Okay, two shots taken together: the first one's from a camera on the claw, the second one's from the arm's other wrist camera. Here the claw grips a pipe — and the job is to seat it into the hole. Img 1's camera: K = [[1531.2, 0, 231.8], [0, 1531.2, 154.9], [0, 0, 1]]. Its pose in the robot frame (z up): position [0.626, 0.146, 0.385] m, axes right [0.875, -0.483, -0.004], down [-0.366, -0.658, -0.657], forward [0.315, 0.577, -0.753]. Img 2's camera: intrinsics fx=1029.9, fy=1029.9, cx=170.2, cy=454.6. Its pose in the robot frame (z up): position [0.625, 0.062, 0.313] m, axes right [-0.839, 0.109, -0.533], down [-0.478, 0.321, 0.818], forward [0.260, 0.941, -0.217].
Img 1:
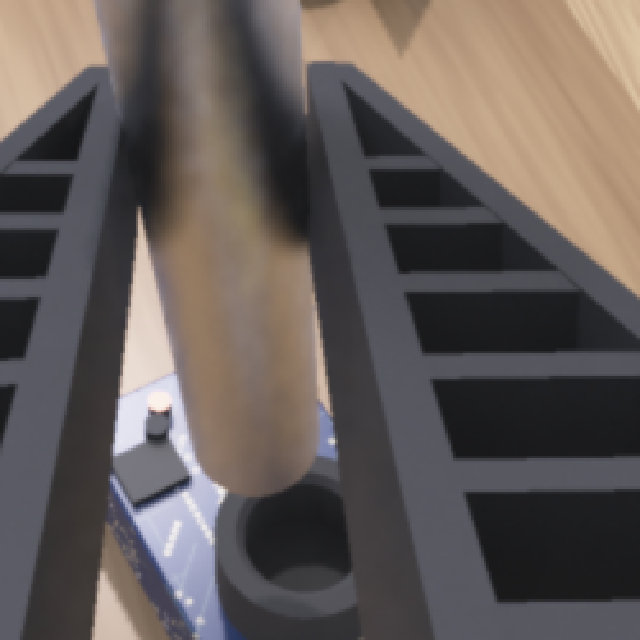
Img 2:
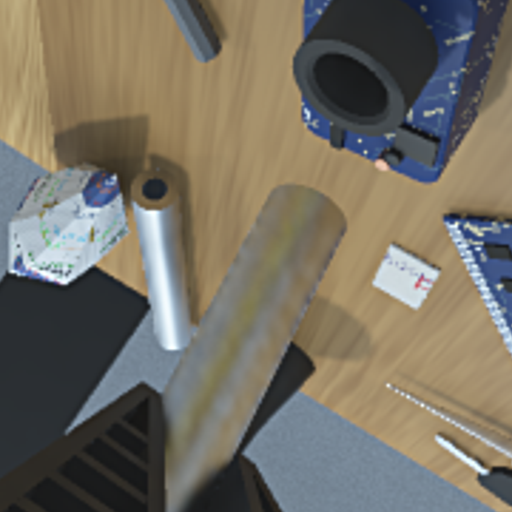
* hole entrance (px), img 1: [303, 532]
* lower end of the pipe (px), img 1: [255, 434]
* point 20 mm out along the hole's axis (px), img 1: [308, 457]
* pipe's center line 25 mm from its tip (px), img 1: [243, 341]
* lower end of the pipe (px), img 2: [307, 213]
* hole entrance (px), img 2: [347, 89]
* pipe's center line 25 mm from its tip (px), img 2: [251, 321]
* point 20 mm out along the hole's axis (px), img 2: [294, 169]
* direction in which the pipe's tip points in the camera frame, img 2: [0.44, -0.84, 0.32]
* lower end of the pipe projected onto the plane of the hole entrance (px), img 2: [373, 112]
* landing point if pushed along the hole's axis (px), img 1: [254, 531]
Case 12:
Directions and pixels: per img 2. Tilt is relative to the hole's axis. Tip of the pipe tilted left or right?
Left
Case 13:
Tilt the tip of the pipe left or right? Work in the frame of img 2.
Right
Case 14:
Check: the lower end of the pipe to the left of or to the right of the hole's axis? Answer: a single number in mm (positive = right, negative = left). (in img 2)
6.5
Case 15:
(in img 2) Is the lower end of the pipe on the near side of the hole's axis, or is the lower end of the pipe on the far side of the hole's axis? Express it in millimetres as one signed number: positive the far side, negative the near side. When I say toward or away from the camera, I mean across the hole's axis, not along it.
1.4
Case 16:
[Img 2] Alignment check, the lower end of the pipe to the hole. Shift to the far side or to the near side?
near side
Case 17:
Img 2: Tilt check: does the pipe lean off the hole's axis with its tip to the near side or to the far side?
far side
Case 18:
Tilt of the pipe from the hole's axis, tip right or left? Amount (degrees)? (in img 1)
3° right
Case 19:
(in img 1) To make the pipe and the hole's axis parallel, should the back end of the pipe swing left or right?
right
